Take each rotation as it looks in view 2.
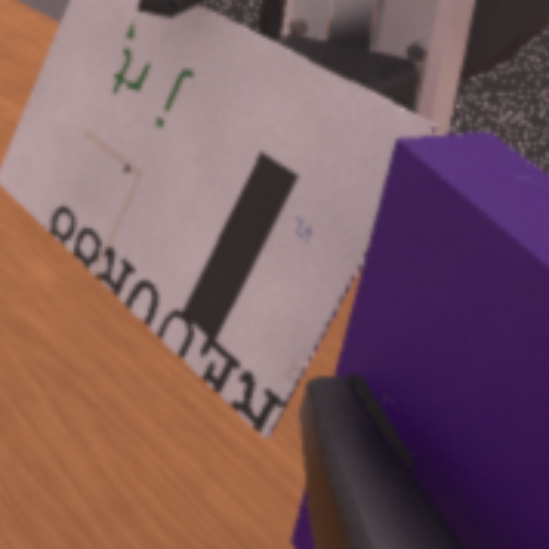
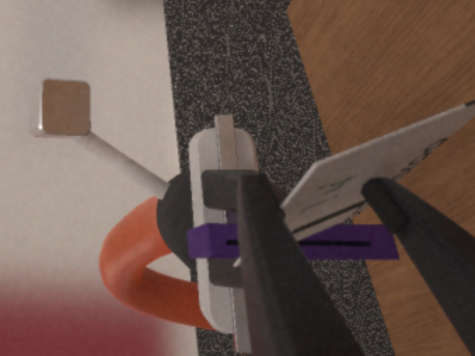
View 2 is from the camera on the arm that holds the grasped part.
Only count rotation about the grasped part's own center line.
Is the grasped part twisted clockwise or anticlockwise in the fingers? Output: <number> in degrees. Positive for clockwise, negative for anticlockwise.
-20

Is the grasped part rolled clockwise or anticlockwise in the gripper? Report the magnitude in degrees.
Anticlockwise, 20°

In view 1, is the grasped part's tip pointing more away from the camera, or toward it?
Toward
